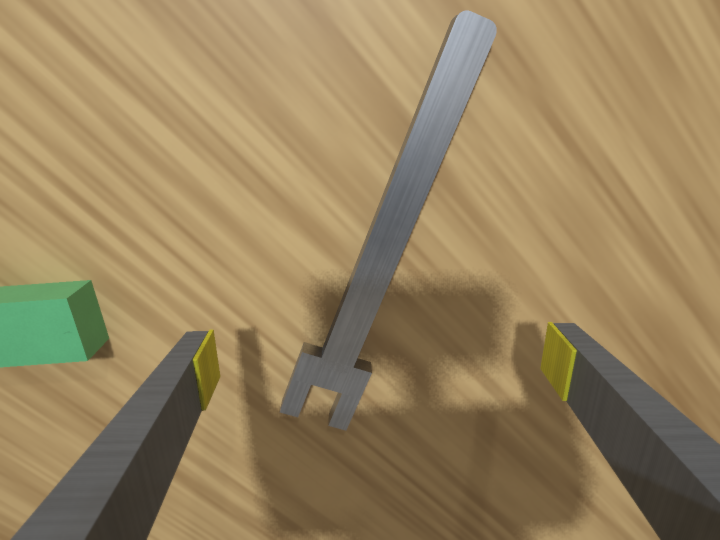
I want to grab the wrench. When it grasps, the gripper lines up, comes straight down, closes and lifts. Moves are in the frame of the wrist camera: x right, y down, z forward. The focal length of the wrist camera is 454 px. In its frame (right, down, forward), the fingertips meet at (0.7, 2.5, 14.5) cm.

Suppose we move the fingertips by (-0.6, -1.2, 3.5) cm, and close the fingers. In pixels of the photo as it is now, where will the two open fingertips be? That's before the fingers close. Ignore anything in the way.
(229, 306) and (493, 300)

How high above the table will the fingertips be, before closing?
0.5 cm

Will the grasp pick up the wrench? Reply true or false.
true

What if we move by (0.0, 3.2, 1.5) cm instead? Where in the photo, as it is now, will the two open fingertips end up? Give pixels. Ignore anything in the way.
(230, 436) and (526, 427)

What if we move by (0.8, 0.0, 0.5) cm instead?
(245, 350) and (560, 343)

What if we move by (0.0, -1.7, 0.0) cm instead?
(217, 299) and (543, 293)

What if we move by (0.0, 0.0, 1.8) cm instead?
(233, 344) and (523, 337)
